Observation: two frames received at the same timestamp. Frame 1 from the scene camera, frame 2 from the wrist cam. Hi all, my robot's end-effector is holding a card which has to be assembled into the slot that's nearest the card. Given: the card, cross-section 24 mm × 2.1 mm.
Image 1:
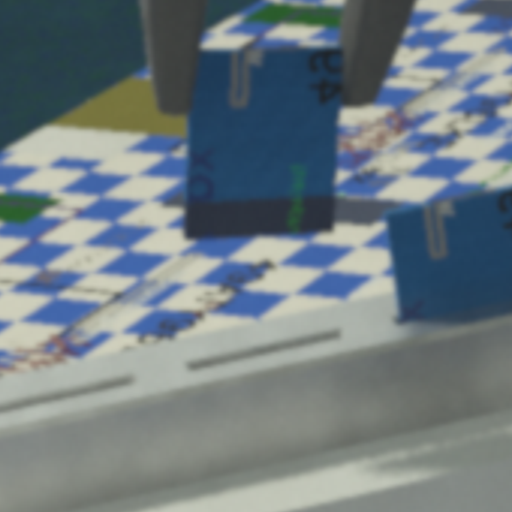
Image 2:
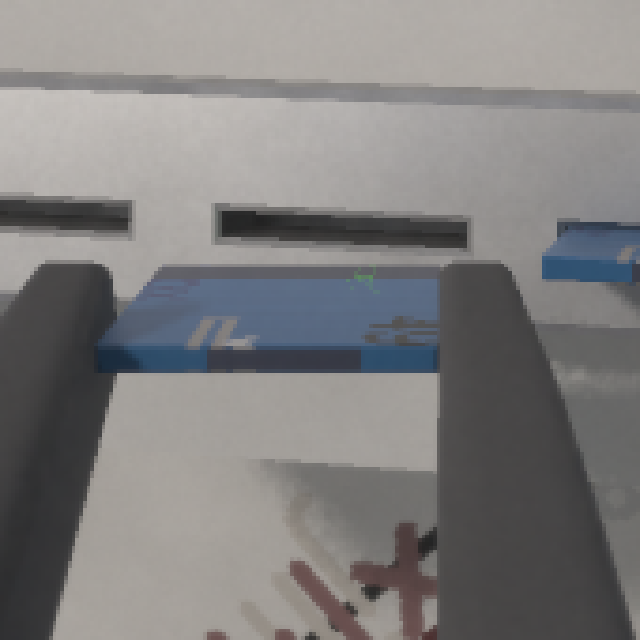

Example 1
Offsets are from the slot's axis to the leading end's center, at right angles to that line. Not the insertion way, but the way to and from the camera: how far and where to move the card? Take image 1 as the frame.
1.5 mm farther from the camera

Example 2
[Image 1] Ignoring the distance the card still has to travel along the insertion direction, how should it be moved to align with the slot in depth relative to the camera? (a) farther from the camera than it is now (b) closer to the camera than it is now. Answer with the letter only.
a

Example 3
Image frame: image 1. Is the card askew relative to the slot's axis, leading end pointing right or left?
Left

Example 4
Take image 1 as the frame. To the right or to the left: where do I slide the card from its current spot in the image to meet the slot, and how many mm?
To the left, 1.5 mm

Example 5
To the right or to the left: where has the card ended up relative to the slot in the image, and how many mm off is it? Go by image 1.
To the right, 1.5 mm
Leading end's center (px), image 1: x=258, y=234
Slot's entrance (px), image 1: x=266, y=349
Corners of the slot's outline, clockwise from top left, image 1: x=189, y=362, x=339, y=329, x=342, y=335, x=192, y=368
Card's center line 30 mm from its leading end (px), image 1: x=266, y=60
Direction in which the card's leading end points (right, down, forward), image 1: [-0.11, 0.95, 0.28]
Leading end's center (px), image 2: x=301, y=276
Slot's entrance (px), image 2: x=340, y=230
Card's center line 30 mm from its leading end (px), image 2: x=269, y=353
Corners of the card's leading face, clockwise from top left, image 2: x=162, y=264, x=439, y=264, x=439, y=288, x=163, y=288
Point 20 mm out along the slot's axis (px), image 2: x=288, y=255
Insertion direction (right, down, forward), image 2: [0.17, -0.12, 0.98]
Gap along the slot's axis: 20.6 mm
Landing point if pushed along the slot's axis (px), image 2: x=353, y=248
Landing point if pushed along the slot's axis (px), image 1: x=276, y=351
